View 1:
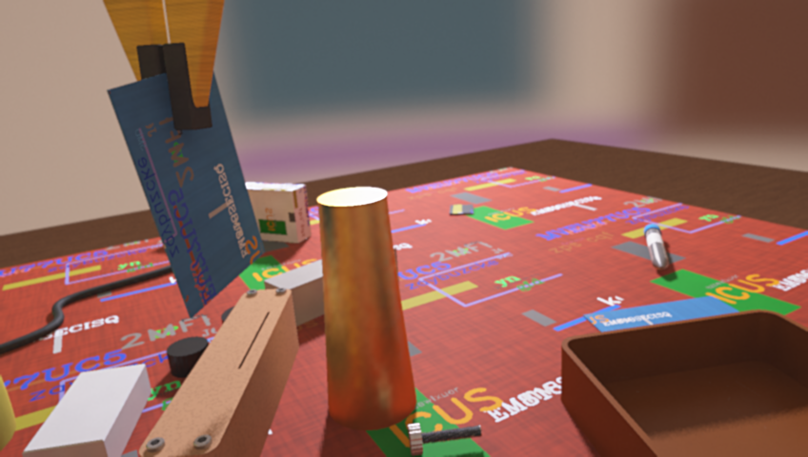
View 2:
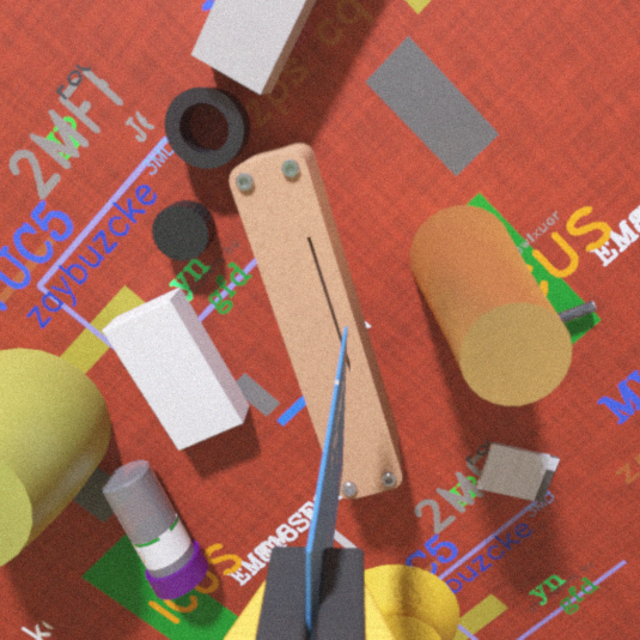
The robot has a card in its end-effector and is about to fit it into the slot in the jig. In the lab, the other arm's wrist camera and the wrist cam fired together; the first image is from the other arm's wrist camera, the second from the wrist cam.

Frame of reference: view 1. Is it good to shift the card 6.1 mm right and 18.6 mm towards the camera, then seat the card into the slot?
Not yet. That move goes the wrong way. Tilt the card's rear end 7 degrees right and 4 degrees away from the camera, pivoting on its tip. Twist it 18 degrees counterclockwise, as seen from its rear end. Move the card 6.1 mm right and 18.6 mm away from the camera. Then slide it straight in.
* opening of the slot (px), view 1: (255, 337)
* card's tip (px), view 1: (231, 282)
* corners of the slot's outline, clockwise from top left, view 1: (267, 312), (269, 312), (241, 367), (238, 367)
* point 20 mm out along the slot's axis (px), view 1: (248, 298)
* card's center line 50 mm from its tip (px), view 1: (195, 168)
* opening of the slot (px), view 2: (330, 307)
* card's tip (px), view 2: (343, 400)
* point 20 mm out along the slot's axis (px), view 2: (327, 327)
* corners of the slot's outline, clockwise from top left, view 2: (307, 240), (311, 239), (352, 370), (349, 371)
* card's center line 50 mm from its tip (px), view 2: (327, 516)
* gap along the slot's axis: 36.6 mm
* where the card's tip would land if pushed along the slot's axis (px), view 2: (346, 354)
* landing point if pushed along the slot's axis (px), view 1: (244, 359)
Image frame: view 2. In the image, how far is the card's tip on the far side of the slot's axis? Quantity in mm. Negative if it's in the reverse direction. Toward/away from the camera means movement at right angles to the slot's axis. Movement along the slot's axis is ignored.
18.0
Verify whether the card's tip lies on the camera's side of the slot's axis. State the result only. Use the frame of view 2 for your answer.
no
